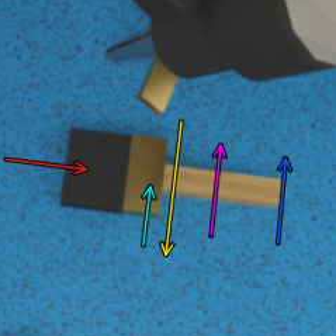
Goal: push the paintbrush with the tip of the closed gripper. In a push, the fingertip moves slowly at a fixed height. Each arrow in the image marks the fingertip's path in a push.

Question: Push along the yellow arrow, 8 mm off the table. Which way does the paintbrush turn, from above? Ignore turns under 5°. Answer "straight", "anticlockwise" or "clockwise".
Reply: clockwise

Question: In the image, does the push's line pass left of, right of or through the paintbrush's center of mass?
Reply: Right of it

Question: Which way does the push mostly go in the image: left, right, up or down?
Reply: down

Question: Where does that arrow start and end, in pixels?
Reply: From (181, 120) to (165, 254)
